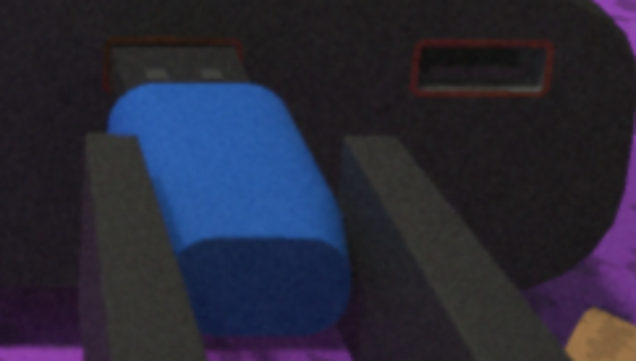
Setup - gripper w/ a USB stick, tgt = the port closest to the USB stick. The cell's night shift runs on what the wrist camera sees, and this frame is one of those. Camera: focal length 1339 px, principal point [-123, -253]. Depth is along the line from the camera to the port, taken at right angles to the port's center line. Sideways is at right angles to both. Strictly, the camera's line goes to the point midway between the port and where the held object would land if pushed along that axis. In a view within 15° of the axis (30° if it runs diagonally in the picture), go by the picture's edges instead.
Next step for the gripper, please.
It's lined up and straight, so push it straight in.

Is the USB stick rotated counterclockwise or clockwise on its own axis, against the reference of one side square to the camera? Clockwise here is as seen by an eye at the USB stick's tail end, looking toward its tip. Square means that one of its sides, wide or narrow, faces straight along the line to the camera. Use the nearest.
Clockwise

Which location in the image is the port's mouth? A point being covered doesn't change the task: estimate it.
[171, 65]

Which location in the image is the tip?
[171, 66]

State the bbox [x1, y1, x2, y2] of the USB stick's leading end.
[109, 45, 233, 87]

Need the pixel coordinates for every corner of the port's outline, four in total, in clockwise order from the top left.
[110, 42], [236, 43], [233, 88], [108, 87]

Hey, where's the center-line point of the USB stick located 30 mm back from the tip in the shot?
[246, 255]

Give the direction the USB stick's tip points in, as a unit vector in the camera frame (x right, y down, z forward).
[0.02, -0.26, 0.97]

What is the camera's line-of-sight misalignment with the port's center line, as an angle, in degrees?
30 degrees

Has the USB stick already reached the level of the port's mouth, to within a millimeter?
Yes

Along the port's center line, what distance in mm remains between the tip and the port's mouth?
0.2 mm

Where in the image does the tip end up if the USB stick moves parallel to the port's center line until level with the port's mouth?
[170, 65]
